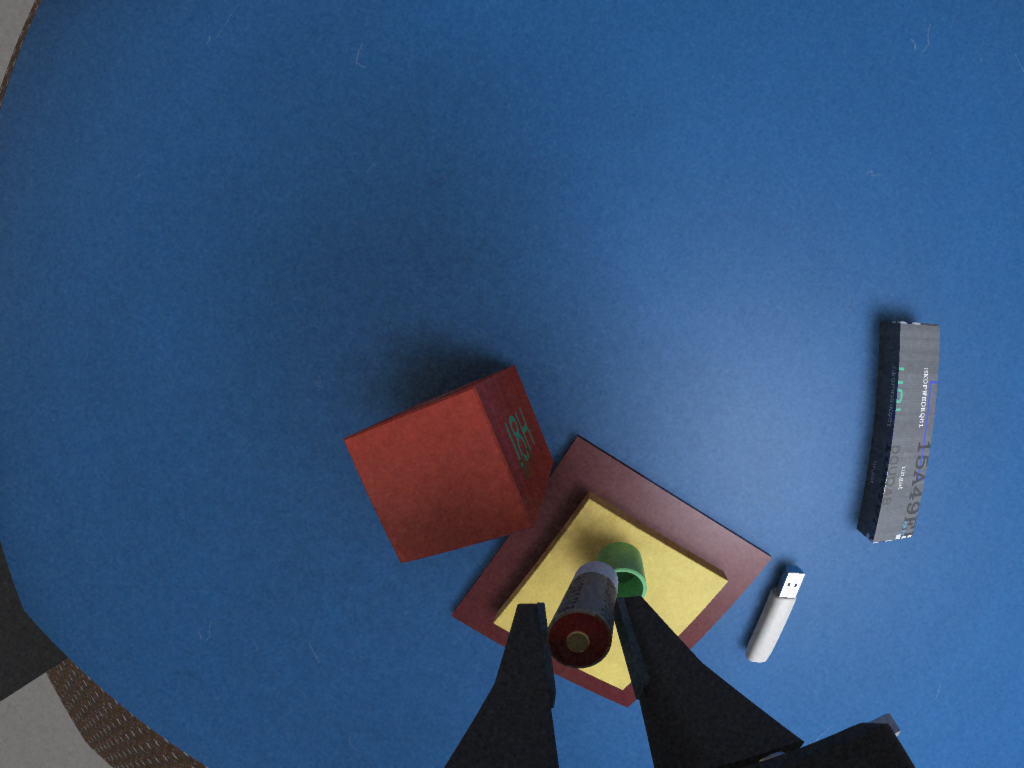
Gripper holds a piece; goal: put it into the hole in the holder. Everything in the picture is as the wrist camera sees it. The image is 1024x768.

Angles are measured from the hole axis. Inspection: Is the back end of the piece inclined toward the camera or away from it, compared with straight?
The back end is inclined 17° toward the camera.
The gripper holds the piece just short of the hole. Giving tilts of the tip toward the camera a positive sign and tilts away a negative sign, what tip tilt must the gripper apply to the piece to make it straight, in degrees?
+17°
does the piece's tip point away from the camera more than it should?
yes
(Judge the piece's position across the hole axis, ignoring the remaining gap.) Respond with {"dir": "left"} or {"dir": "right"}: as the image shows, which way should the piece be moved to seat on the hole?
{"dir": "right"}
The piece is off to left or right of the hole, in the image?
Left
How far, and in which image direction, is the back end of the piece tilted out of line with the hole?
3° to the left
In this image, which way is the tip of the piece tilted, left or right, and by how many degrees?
Right, 3 degrees
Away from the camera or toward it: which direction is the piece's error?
Toward the camera.
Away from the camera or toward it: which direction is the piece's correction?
Away from the camera.
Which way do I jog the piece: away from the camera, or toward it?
away
